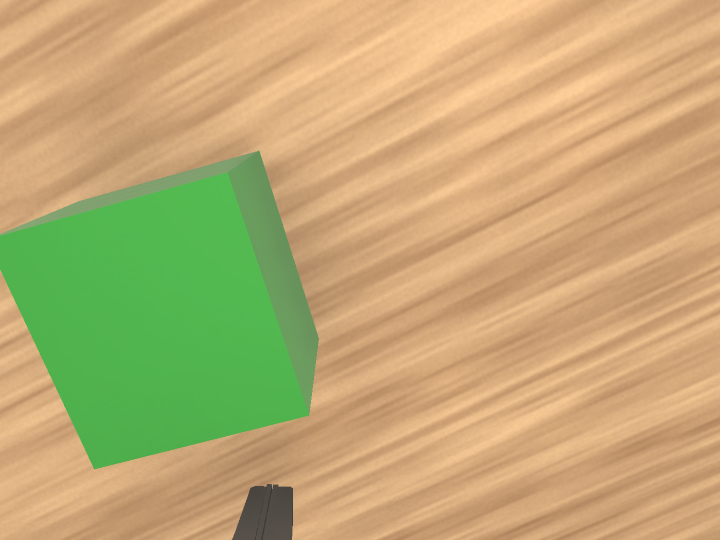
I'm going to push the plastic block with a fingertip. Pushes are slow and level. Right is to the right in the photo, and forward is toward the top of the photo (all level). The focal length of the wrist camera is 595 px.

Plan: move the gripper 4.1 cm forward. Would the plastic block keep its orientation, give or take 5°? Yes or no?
No

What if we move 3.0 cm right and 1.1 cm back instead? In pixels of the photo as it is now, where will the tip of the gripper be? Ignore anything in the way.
[418, 539]

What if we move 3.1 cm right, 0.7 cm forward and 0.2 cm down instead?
[423, 459]
